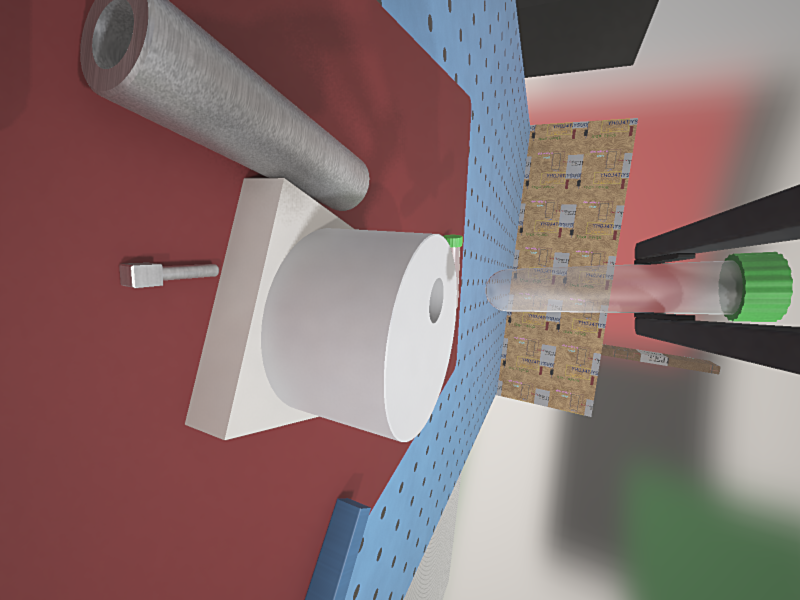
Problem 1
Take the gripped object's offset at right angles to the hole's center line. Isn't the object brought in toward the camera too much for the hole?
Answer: No

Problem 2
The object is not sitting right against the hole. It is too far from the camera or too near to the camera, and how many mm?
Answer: Too far from the camera, by 8.1 mm.

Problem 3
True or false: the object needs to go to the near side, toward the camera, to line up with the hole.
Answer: True

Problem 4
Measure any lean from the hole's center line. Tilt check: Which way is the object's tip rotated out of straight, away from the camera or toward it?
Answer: The tip is rotated 4° away from the camera.

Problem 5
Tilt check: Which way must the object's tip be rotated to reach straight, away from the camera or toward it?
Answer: The tip must be rotated 4° toward the camera.

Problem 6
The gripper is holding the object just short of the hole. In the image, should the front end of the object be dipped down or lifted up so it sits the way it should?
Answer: up

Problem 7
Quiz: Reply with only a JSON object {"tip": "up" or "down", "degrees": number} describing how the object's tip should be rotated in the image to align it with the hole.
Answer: {"tip": "up", "degrees": 7}

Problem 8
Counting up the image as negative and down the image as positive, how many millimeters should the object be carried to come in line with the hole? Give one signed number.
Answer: +7.6 mm

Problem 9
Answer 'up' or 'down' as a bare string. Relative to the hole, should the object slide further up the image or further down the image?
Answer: down
